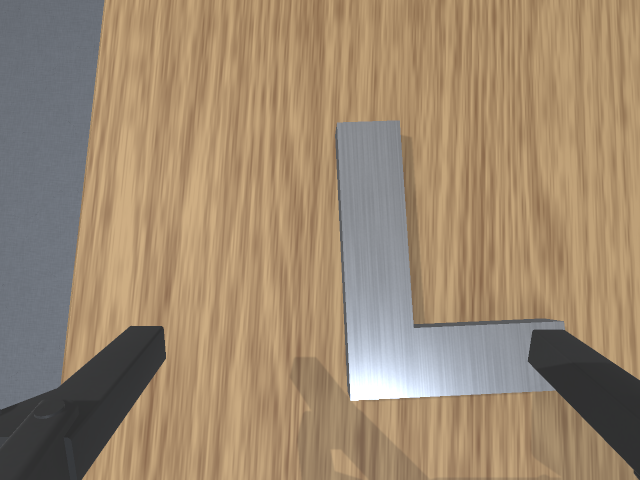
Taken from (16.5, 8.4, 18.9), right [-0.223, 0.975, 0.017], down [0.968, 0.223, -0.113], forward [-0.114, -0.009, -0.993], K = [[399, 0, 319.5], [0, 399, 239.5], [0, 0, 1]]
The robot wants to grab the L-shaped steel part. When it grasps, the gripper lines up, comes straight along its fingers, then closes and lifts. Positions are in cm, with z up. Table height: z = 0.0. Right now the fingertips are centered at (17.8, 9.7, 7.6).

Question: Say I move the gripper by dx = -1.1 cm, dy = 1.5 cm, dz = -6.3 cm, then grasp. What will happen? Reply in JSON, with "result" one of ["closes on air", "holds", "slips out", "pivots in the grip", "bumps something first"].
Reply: {"result": "holds"}
